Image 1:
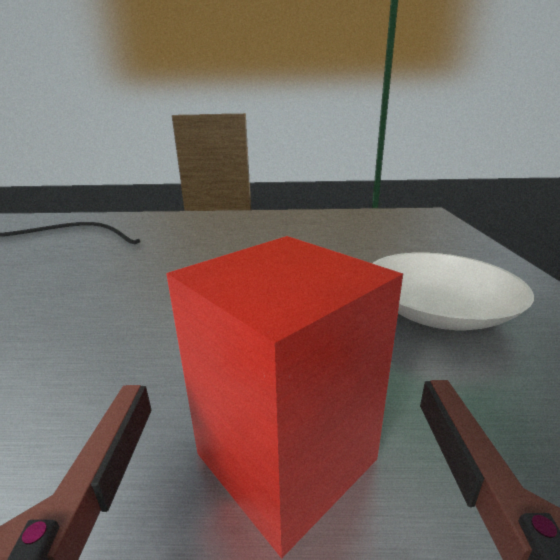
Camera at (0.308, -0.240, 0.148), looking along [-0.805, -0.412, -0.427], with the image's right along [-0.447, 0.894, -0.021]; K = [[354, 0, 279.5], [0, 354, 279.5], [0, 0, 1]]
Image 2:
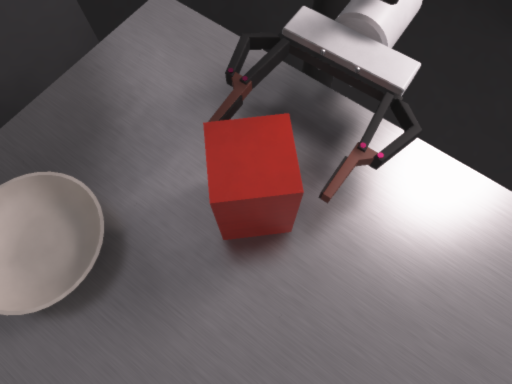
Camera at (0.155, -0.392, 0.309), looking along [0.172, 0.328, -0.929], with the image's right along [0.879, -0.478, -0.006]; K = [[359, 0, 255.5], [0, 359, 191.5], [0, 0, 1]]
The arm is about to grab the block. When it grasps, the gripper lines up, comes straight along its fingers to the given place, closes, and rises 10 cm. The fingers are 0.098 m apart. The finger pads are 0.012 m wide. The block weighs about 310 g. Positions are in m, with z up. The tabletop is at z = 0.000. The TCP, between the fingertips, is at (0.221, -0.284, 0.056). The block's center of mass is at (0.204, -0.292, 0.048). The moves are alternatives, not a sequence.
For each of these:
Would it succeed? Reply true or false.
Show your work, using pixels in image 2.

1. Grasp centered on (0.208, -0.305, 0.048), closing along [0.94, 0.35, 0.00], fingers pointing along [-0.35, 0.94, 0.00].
Open fingertips: (222, 241) and (304, 152)
Their height above the table: 0.048 m
Way in: clear.
The fingers overlap it by 0.029 m from their tips.
They meet a corner or a slope.
That's too steep for friction to hold.
Answer: false

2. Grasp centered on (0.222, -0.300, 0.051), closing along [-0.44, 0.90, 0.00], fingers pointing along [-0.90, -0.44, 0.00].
Open fingertips: (227, 148) and (331, 214)
Their height above the table: 0.051 m
Way in: clear.
The fingers overlap it by 0.030 m from their tips.
They meet a corner or a slope.
That's too steep for friction to hold.
Answer: false

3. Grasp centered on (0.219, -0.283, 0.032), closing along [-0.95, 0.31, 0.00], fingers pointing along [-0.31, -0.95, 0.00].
Open fingertips: (206, 184) and (319, 164)
Their height above the table: 0.032 m
Way in: clear.
The fingers overlap it by 0.019 m from their tips.
Width at the pads: 0.061 m
Once gripped, the pads press on it head-on.
Weight: about 310 g
Center of mass: (252, 183)
The pads can hold that.
Answer: true

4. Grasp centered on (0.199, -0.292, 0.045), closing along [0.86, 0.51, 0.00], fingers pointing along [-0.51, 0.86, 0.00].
Open fingertips: (214, 240) and (277, 141)
Their height above the table: 0.045 m
Way in: clear.
The fingers overlap it by 0.044 m from their tips.
Width at the pads: 0.080 m
Once gripped, the pads press on it about 15° from head-on.
Weight: about 310 g
Center of mass: (252, 183)
The pads can hold that.
Answer: true
